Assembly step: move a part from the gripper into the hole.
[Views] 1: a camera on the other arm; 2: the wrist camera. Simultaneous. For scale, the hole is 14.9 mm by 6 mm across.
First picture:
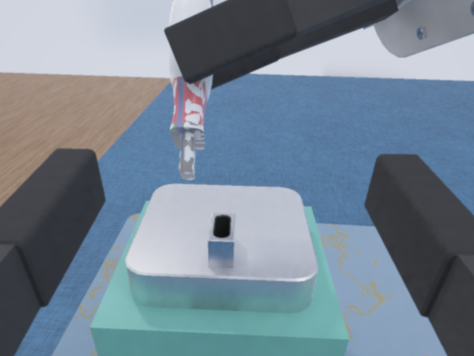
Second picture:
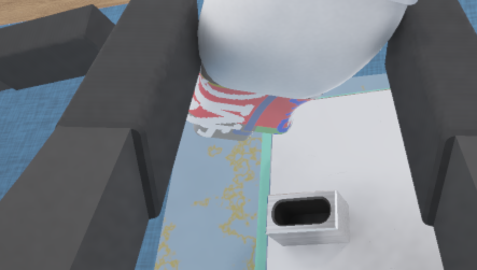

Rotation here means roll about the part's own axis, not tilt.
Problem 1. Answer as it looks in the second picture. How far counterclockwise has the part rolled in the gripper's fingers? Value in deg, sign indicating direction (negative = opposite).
+4
